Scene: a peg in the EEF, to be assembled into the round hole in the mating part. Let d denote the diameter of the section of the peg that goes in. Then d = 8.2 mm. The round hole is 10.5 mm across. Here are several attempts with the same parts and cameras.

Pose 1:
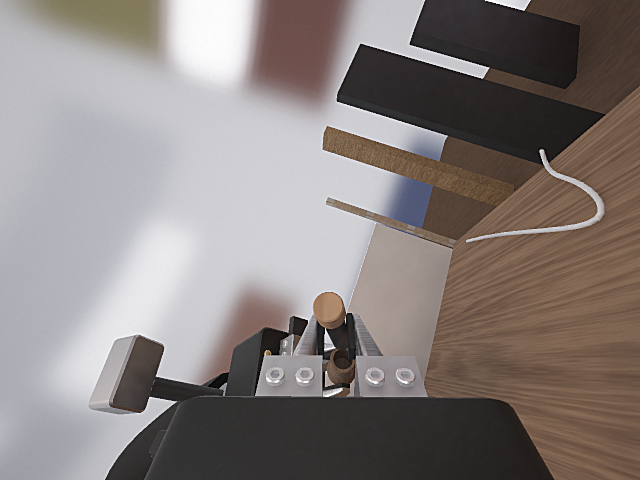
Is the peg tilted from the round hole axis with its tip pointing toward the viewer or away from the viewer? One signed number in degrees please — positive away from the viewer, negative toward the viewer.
6.8

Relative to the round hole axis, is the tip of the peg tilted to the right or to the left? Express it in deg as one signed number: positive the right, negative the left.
6.8
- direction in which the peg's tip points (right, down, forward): [0.15, 0.52, 0.84]

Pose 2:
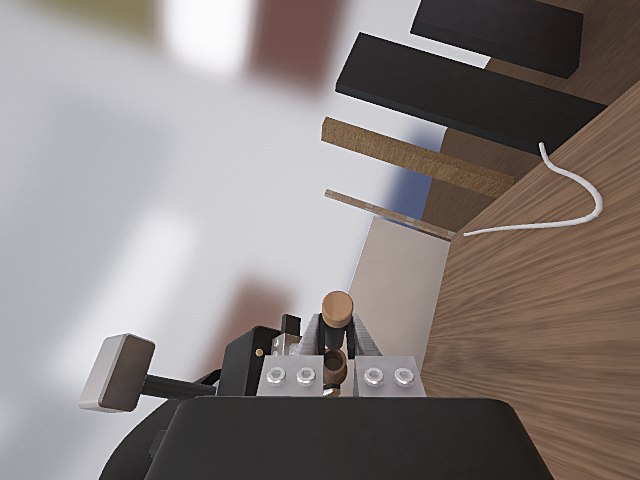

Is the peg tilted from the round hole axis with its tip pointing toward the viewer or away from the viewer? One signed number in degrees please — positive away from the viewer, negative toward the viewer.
3.4

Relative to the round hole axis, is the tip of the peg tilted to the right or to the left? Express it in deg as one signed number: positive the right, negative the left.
-0.6
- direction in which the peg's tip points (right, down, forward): [0.01, 0.53, 0.85]

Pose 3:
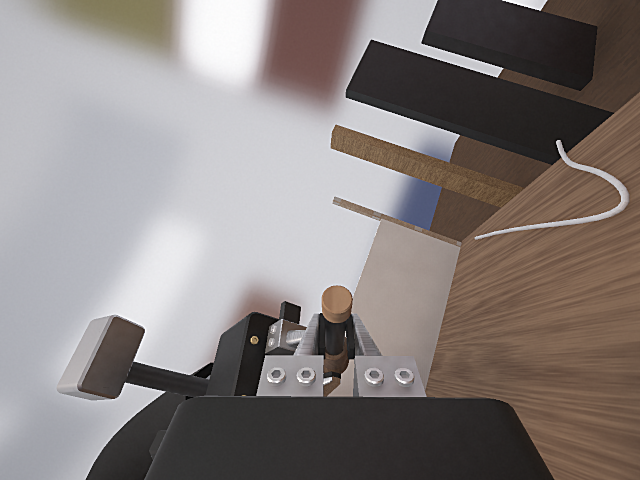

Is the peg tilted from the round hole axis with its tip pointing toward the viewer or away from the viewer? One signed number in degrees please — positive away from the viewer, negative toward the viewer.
0.3

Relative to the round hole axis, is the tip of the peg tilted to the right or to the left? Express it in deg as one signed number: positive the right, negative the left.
0.0
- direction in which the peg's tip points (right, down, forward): [0.02, 0.60, 0.80]

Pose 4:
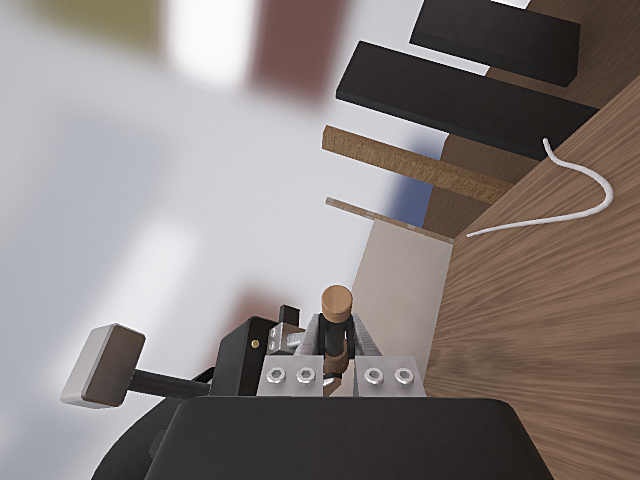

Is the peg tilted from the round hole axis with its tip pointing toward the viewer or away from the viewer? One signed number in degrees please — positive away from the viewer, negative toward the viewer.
0.0

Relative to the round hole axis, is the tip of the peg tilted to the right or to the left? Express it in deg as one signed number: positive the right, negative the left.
0.0
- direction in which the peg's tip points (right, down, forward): [0.02, 0.61, 0.79]

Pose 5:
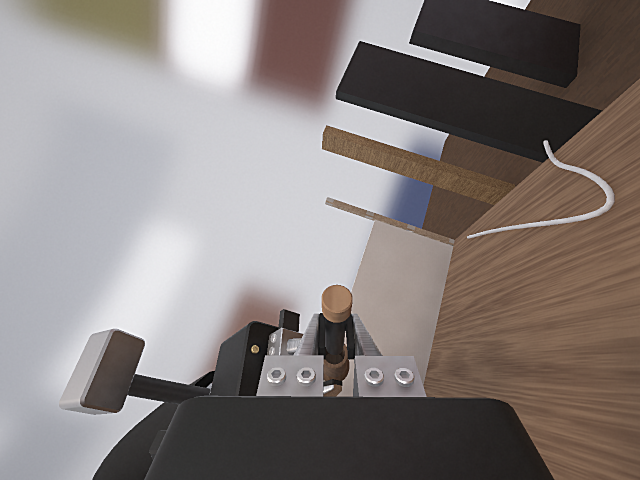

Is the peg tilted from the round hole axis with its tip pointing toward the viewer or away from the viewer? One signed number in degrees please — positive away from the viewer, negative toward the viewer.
-0.2

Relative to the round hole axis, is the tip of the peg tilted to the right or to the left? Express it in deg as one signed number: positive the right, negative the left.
0.0
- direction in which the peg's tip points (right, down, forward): [0.02, 0.61, 0.79]

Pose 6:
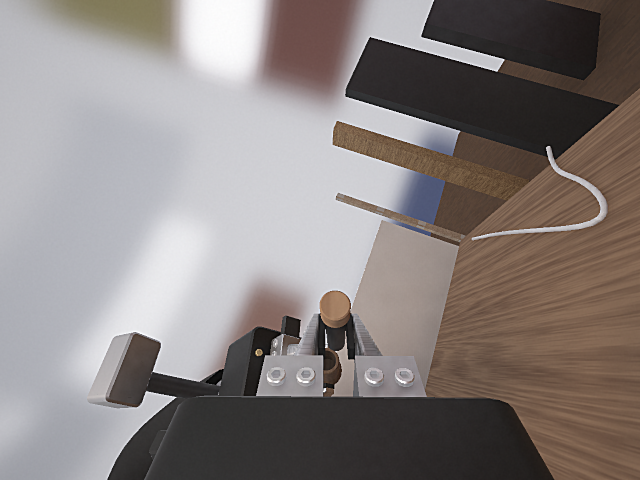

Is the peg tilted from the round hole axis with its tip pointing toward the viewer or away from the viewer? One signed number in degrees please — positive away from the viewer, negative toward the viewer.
3.9

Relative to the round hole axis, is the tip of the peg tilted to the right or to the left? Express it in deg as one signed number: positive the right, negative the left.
0.4
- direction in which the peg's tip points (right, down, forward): [0.05, 0.54, 0.84]

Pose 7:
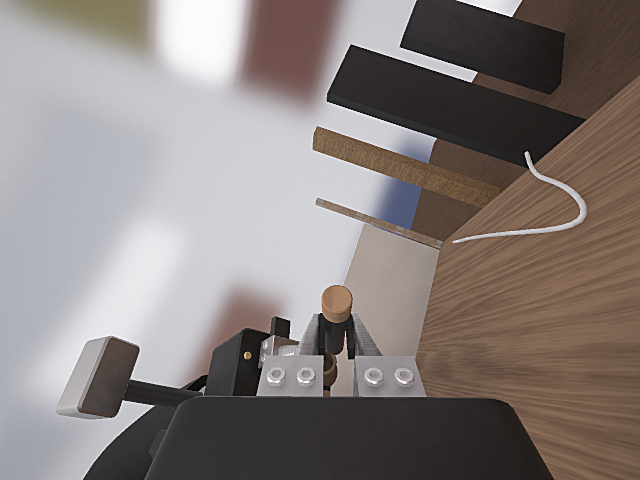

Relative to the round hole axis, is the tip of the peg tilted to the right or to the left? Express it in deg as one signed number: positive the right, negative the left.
1.8
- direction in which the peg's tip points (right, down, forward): [0.02, 0.61, 0.79]

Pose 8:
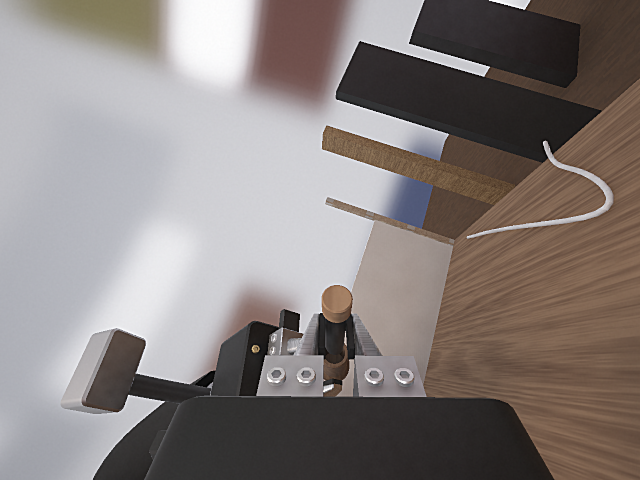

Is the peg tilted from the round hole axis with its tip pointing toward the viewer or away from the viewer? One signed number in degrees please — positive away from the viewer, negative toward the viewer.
0.0

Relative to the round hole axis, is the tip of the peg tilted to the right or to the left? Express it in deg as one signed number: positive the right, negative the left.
0.0
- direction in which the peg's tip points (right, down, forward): [0.02, 0.61, 0.79]
